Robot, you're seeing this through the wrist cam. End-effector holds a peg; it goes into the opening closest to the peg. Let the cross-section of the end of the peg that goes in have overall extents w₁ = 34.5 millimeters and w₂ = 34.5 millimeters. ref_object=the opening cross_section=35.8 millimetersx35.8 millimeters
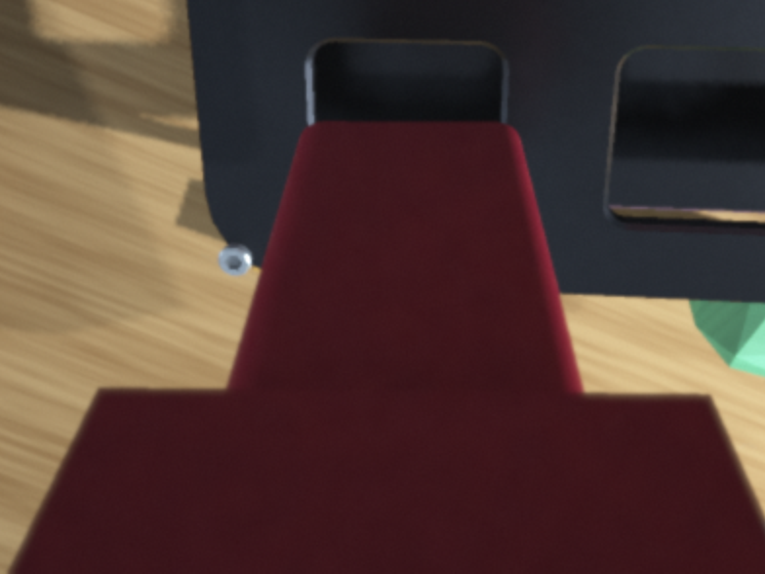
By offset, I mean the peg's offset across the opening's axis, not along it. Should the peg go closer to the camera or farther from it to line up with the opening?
Closer

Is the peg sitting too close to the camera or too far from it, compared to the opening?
Too far

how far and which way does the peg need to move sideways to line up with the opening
3.1 mm left

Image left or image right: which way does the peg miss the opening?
Image right

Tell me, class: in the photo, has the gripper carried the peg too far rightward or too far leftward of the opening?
It has carried it too far rightward.

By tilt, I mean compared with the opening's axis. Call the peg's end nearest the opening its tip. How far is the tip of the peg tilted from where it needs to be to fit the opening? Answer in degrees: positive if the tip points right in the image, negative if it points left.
-4°
